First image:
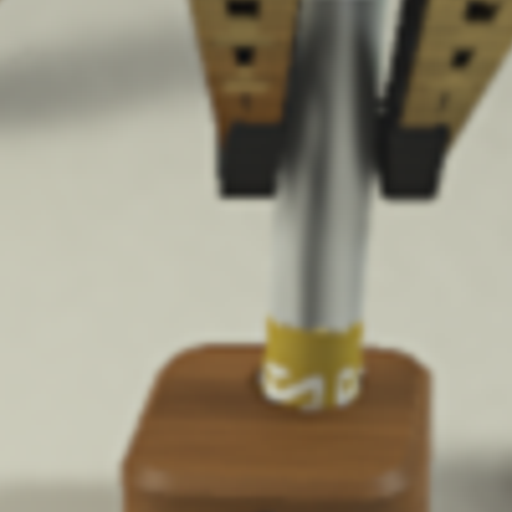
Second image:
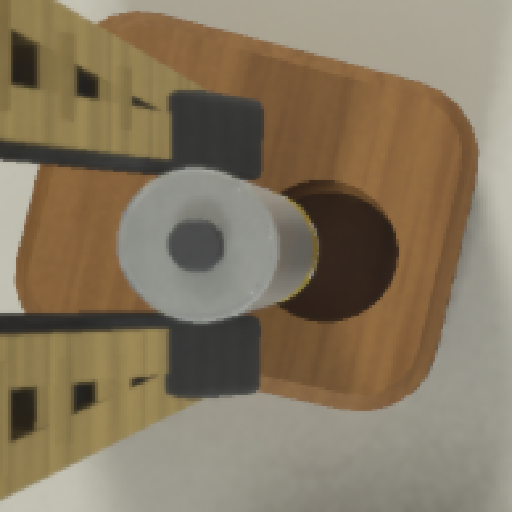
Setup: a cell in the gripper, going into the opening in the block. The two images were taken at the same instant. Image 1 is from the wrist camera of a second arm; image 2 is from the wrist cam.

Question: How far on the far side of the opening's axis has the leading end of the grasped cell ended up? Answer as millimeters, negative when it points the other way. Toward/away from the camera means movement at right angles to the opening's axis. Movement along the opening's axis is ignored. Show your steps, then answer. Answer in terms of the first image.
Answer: Tip at [310, 391], opening at [305, 381]
Gap along the axis ≈ 1.3 mm
Pushed straight in, it lands at [310, 401]
Its miss has a component of 20.8 px toward the camera
Scale that way ≈ 3.7 px/mm
Offset = 20.8 / 3.7 = 5.6 mm
Final answer: -5.6
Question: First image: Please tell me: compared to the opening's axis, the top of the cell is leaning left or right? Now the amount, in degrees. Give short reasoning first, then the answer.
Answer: Tip at [310, 391]
30 mm back along its center line: [328, 118]
If it were straight, that would be at [309, 119]
The difference has a component of 18.5 px right
At about 9.75 px/mm, that's 18.5 / 9.75 = 1.9 mm
Its top leans asin(1.9 / 30) = 4° that way, so its tip points left
Final answer: right, 4°
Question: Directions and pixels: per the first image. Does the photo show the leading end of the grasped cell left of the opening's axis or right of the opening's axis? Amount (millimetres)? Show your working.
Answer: Tip at [310, 391], opening at [305, 381]
Gap along the axis ≈ 1.3 mm
Pushed straight in, it lands at [310, 401]
Its miss has a component of 5.1 px right
Scale that way ≈ 8.96 px/mm
Offset = 5.1 / 8.96 = 0.6 mm
Final answer: right, 0.6 mm
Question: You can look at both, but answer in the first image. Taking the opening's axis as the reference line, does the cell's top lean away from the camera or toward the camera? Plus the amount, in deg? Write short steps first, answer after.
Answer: If it were straight, the cell would be seen about 66° from end-on
It's seen about 67° from end-on
Its top leans 67 - 66 = 1° away from the camera, so its tip points toward the camera
Final answer: away, 1°
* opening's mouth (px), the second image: [324, 251]
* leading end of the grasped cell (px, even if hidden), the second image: [259, 248]
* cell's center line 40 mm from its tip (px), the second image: [205, 245]
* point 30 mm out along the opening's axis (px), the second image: [298, 225]
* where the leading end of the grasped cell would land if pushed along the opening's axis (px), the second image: [261, 248]
